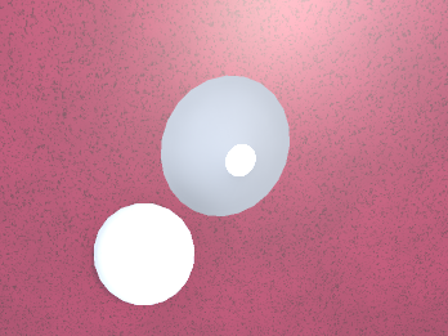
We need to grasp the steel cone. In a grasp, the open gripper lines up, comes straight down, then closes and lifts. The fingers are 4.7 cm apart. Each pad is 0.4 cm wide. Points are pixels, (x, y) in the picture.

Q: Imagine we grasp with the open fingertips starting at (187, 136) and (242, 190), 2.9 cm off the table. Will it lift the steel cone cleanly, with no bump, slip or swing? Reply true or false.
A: false
